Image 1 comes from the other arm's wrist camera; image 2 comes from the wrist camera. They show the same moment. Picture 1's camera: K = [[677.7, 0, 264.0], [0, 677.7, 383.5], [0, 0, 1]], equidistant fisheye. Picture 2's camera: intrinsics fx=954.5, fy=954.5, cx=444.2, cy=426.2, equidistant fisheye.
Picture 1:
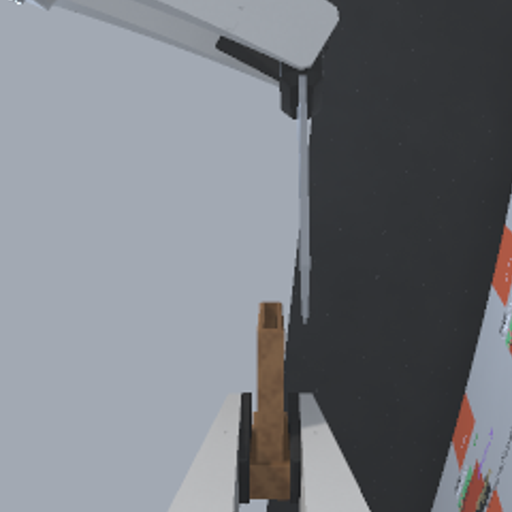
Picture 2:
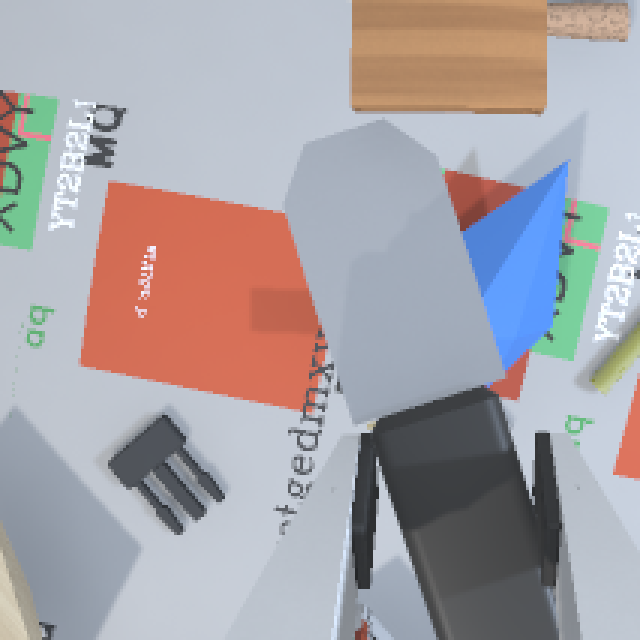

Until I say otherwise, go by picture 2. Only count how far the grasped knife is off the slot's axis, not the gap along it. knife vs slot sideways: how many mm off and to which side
15.2 mm, left
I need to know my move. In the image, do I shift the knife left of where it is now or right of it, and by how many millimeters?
Right of it, 15.2 mm
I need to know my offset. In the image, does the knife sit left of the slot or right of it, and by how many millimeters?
Left of it, 15.2 mm
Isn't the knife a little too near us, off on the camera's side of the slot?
No
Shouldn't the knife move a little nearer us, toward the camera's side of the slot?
Yes
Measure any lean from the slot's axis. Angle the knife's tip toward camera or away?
toward
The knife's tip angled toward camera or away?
away
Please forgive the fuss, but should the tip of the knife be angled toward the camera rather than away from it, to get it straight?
Yes
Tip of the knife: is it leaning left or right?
Left.
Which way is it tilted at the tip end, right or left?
left
